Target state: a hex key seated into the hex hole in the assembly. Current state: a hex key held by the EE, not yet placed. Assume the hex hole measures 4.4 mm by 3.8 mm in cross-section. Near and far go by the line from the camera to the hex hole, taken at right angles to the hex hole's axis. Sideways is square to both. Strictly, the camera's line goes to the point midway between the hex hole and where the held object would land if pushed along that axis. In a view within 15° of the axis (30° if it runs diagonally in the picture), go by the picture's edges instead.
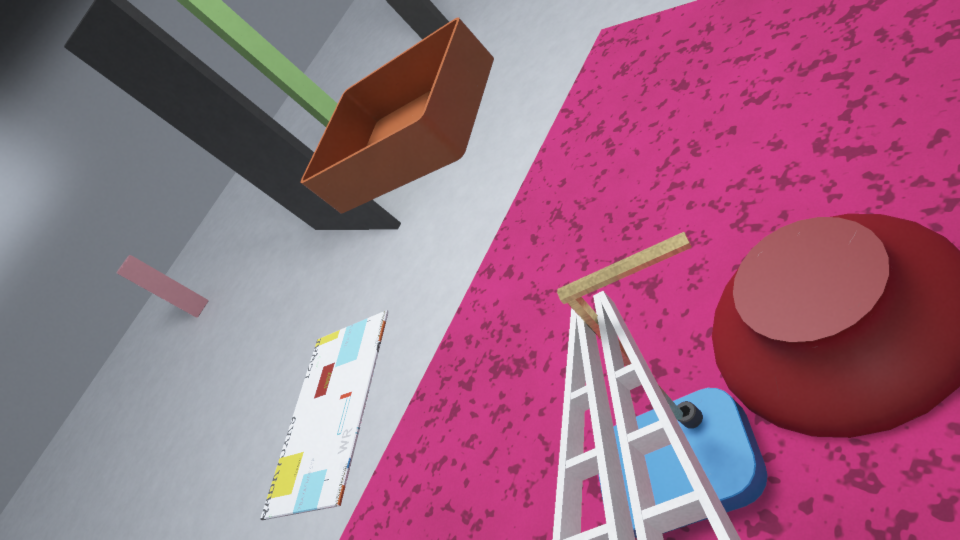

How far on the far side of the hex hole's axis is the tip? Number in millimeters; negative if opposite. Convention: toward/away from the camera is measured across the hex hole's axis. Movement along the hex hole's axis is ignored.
-3.9
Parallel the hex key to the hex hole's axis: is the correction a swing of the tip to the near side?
yes
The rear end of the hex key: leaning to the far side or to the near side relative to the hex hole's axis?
near side
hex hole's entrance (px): [684, 411]
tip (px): [677, 415]
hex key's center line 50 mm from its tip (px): [619, 350]
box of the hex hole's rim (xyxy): [678, 405, 690, 417]
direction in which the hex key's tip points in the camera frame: [0.52, 0.50, 0.70]
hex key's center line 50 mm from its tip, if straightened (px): [592, 341]
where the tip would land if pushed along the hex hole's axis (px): [687, 423]
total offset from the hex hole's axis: 4.6 mm
